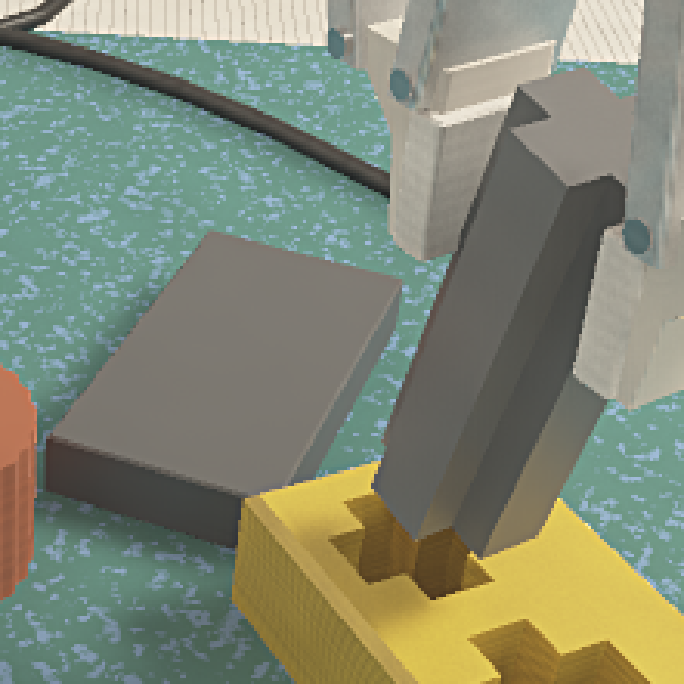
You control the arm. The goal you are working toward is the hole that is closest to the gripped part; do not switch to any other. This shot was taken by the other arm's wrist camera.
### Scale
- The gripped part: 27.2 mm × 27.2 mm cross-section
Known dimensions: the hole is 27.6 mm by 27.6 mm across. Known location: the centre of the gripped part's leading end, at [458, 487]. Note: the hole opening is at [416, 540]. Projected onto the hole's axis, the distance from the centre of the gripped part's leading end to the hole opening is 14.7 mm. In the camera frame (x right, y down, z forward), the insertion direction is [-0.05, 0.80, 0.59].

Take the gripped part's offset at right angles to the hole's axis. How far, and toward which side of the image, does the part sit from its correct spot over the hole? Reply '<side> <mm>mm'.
right 5.0mm
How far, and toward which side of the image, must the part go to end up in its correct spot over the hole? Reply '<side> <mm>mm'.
left 5.0mm
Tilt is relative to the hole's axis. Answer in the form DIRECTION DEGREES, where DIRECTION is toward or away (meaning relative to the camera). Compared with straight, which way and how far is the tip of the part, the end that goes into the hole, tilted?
away 9
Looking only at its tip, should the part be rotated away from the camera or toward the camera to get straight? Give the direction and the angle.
Toward the camera, 9°
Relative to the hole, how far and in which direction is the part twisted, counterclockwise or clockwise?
It's twisted 5° counterclockwise.
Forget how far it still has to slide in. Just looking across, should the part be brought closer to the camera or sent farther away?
farther away
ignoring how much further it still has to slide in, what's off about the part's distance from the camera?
it's too close
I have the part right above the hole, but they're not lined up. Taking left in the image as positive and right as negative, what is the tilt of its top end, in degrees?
-8°
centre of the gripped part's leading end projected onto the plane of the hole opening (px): [443, 556]
